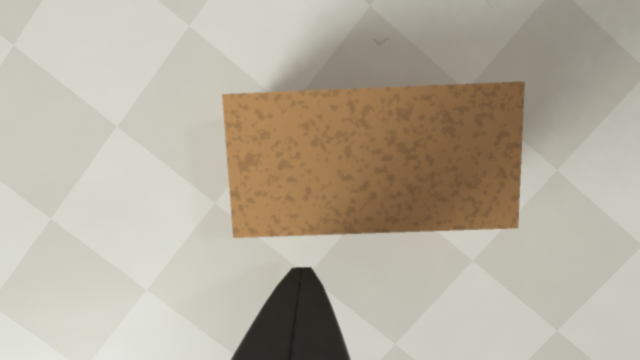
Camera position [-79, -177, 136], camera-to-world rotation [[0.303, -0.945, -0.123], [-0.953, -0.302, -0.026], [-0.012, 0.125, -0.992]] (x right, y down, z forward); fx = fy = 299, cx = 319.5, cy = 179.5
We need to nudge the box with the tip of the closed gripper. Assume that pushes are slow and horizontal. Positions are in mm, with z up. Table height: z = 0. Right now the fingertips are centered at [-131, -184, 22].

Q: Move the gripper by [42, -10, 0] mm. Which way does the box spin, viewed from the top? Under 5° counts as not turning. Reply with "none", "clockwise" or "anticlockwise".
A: none

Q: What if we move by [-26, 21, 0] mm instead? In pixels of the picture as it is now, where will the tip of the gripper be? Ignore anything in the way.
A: [234, 314]

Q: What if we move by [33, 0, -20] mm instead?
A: [326, 187]

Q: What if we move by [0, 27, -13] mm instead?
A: [245, 241]
